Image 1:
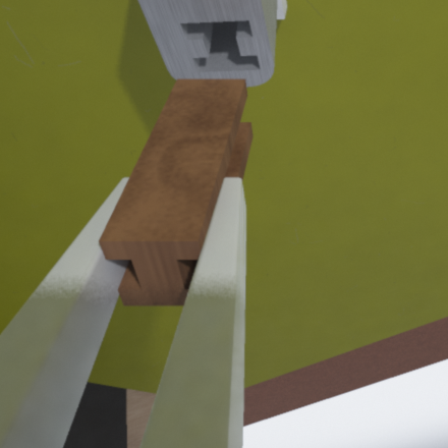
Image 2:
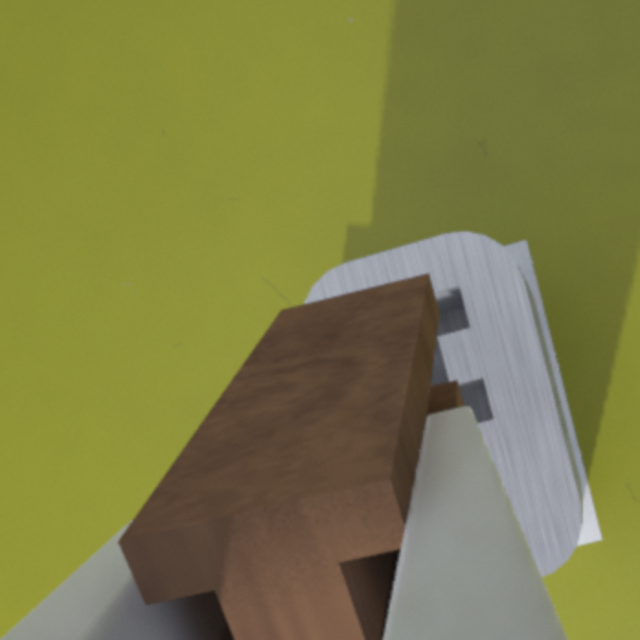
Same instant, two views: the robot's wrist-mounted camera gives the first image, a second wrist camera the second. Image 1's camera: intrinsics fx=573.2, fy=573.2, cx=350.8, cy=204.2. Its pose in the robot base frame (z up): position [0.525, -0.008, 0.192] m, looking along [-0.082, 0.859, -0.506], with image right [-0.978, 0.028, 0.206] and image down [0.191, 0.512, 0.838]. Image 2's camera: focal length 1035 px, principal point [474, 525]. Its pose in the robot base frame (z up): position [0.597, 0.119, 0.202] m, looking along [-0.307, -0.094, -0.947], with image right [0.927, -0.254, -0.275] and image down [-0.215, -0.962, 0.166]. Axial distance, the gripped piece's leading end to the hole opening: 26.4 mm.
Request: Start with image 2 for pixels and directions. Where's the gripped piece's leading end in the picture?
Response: [376, 364]

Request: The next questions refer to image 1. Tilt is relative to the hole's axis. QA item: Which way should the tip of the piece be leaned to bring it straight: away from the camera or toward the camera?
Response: The tip should be leaned 18° toward the camera.

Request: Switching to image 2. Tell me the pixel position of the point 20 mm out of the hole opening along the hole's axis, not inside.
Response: [388, 367]

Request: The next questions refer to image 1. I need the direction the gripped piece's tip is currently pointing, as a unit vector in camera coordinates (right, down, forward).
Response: [0.00, -0.64, 0.76]

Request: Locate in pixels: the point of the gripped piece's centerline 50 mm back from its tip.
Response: [180, 212]

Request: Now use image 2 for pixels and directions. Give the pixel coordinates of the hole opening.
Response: [411, 370]

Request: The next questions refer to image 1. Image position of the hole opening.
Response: [222, 47]

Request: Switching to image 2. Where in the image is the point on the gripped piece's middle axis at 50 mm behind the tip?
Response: [330, 515]

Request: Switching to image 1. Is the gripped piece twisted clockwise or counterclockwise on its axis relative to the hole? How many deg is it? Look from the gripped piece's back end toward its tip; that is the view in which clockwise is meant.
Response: Clockwise, 2°

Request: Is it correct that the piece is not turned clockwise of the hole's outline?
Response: No

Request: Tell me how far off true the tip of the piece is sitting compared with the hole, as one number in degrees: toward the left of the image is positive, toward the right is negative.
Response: -7°

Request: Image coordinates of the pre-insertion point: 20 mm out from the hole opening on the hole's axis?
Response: [216, 92]

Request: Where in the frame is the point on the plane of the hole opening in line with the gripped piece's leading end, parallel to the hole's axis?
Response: [223, 48]

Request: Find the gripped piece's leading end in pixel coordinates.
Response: [216, 108]

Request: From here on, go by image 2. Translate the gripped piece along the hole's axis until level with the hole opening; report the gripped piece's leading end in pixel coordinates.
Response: [408, 368]
